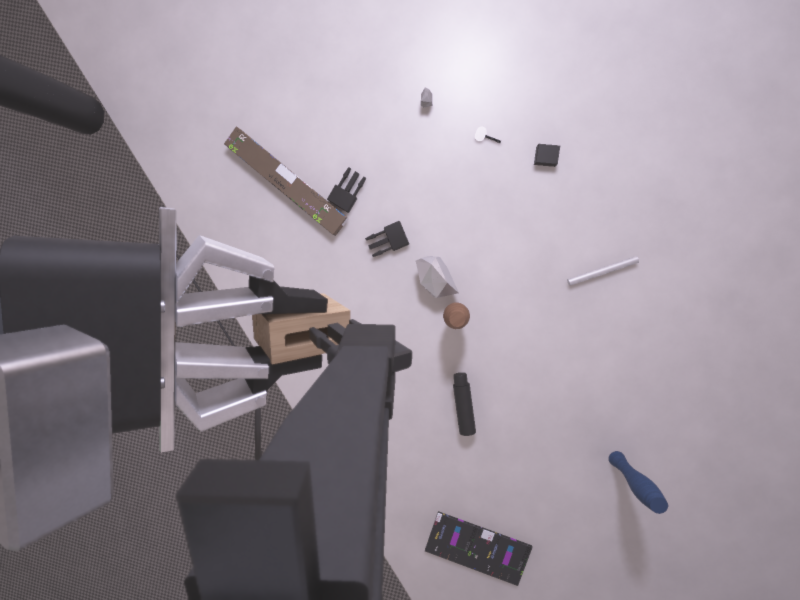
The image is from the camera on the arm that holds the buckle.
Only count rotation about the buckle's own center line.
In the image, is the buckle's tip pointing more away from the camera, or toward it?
away

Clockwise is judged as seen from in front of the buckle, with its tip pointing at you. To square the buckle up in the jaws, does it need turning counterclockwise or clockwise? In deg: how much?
clockwise, 3 deg

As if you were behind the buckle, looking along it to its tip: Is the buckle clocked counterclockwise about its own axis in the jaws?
no
